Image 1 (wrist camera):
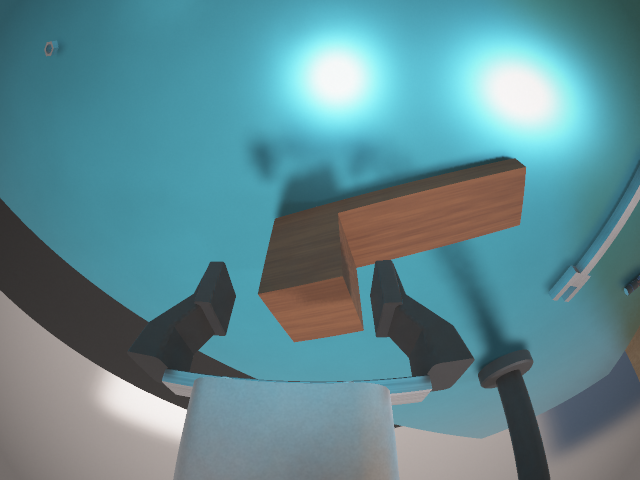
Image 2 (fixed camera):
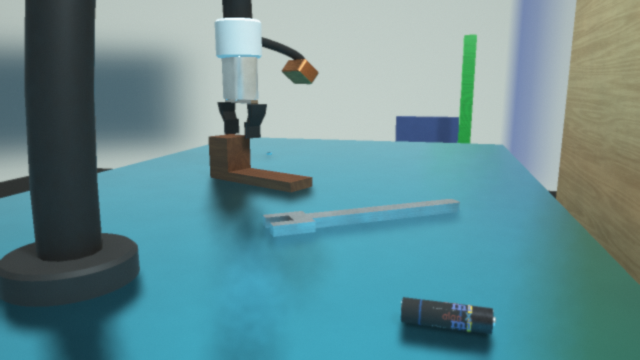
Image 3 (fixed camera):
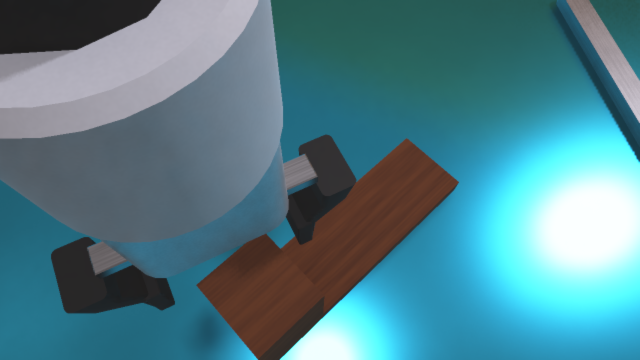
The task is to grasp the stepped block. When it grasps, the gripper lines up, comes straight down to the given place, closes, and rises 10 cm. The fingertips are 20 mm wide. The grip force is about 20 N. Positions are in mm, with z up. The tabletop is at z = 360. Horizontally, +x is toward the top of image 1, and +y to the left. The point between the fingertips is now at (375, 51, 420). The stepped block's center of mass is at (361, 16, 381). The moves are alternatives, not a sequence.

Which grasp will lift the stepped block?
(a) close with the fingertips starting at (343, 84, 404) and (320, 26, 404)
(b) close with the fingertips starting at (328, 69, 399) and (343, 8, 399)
(b)

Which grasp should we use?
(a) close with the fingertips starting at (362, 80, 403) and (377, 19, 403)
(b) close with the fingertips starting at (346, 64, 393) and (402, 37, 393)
(a)

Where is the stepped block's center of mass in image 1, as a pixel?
(366, 247)
